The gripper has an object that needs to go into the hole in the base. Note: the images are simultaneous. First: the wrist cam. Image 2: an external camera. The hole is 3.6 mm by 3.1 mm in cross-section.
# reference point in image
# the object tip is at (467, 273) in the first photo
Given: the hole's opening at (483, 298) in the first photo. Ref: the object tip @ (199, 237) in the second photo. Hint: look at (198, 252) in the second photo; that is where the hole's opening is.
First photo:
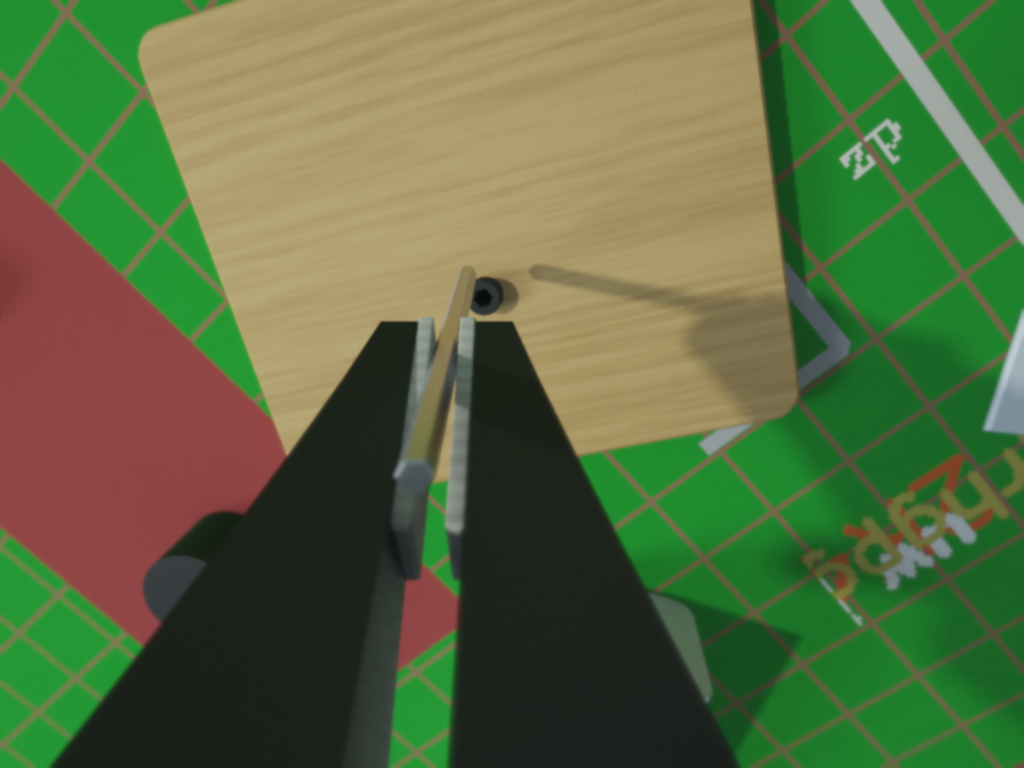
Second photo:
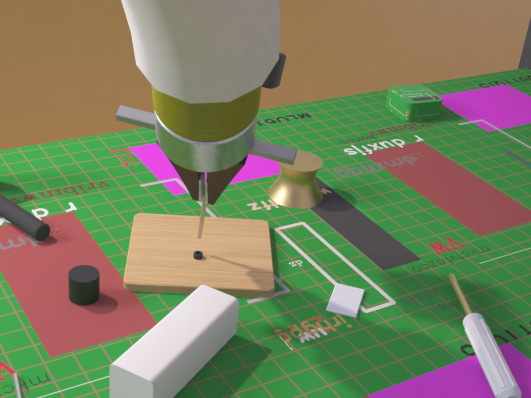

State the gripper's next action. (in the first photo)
Tilt the object's rear end 5° left and 4° up in the image, pivoting on its tip. Roll it 14° counterclockwise, as seen from its rear end. Shift the object 1.5 mm right and 5.8 mm down in the image. Then guide it straight in.
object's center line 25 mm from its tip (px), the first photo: (456, 316)
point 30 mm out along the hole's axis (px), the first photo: (456, 340)
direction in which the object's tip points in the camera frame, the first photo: [0.00, -0.39, 0.92]
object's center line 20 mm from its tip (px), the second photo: (202, 215)
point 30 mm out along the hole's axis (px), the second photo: (200, 216)
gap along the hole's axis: 8.7 mm
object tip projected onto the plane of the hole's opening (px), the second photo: (198, 248)
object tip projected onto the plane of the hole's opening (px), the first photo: (474, 265)
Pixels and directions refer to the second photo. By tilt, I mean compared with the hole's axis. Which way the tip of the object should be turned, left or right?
It should be turned to the right.
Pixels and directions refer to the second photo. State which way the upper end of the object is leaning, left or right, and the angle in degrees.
Right, 4 degrees
